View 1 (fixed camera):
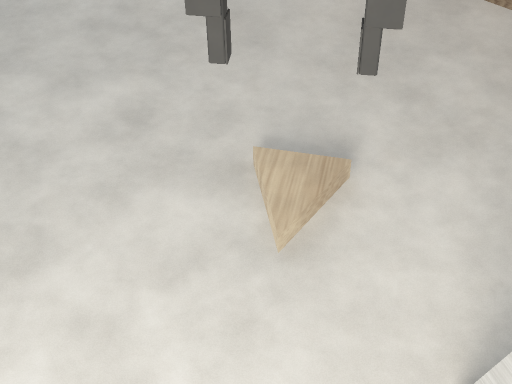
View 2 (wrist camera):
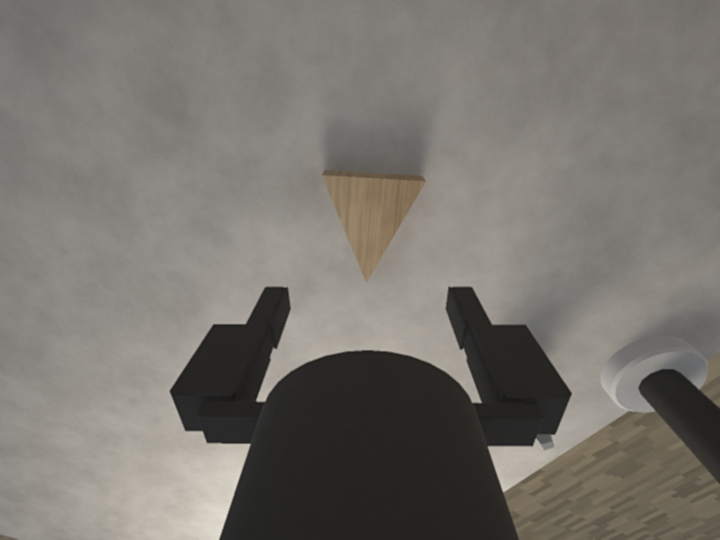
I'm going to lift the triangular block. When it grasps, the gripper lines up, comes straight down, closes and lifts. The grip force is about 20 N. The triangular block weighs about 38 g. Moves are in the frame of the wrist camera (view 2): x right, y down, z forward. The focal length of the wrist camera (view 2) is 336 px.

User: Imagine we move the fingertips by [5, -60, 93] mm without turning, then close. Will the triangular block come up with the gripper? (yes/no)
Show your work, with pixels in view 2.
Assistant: Open fingertips: [320, 212] and [422, 211]
Their height above the table: 11 mm
Way in: clear.
The fingers overlap it by 7 mm from their tips.
Width at the pads: 58 mm
Once gripped, the pads press on it about 25° from head-on.
Weight: about 38 g
Center of mass: [371, 213], 2 mm horizontally from the middle of where it's gripped
The pads can hold that.
Answer: yes
